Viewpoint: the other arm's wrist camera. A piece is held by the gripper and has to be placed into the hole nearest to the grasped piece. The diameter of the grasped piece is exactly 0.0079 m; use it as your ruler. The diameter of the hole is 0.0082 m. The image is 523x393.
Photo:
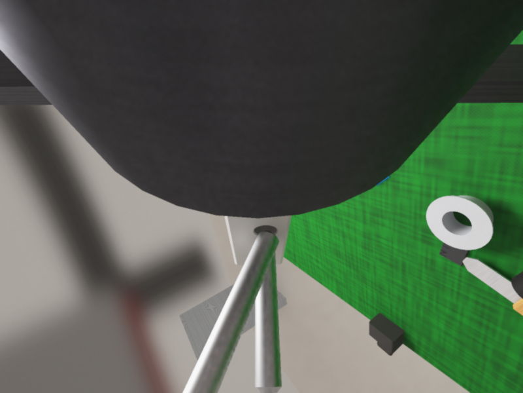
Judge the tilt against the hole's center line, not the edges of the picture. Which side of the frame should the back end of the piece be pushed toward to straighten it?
Right
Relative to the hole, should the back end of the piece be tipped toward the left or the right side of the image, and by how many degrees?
Toward the right side, 23 degrees
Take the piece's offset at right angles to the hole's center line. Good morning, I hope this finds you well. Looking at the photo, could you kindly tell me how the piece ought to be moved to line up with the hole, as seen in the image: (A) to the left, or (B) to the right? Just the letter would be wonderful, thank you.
A
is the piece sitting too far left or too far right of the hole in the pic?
too far right
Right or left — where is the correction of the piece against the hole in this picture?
Left
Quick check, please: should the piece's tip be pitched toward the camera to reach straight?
Yes
